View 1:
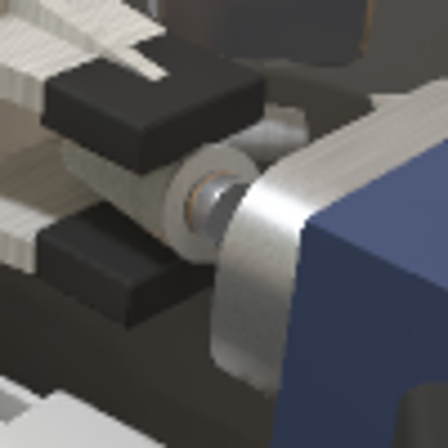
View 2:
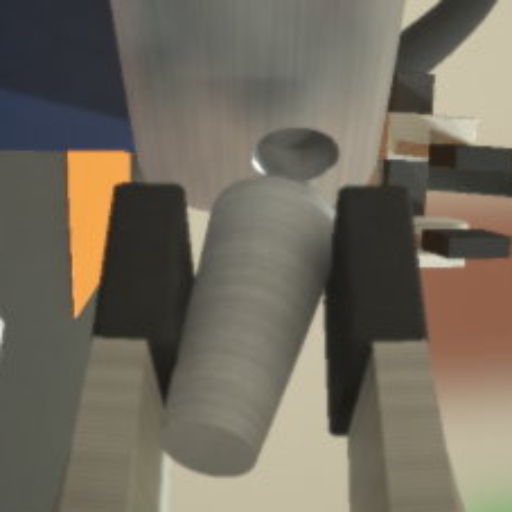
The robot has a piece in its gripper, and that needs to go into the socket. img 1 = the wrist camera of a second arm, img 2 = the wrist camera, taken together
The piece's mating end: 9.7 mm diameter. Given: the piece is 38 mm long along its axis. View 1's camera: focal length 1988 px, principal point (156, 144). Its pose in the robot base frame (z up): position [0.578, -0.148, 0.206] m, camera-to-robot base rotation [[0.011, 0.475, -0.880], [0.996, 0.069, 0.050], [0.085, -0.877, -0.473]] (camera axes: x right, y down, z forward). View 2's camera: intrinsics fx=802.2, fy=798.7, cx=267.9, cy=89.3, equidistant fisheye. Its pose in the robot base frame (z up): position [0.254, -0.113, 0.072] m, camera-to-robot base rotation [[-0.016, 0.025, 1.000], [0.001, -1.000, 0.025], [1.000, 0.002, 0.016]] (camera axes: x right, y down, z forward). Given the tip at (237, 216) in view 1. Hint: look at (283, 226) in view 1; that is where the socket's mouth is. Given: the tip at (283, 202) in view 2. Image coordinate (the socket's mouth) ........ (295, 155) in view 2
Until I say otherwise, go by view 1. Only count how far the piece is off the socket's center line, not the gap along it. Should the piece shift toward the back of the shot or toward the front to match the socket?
Toward the front
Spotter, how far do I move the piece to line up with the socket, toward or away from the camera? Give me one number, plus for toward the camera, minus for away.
+1 mm
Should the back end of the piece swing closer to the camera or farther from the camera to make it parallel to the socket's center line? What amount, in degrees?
closer, 20.2 degrees
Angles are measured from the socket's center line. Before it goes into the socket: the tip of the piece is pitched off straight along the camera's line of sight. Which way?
Toward the lens
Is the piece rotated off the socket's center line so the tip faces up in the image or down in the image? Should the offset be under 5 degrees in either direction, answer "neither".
neither
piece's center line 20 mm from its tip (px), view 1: (154, 177)
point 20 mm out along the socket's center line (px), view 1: (166, 168)
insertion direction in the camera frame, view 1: [0.75, 0.37, -0.55]
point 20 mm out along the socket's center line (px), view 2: (301, 290)
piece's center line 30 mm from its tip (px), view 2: (226, 388)
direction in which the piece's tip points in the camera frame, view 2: [0.20, -0.50, 0.84]
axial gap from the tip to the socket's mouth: 7 mm
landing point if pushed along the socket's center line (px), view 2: (282, 156)
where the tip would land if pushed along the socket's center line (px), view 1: (281, 238)
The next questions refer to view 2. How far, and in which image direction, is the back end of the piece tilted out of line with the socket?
11.3° to the left
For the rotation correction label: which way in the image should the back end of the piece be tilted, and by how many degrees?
Right, 11.3°
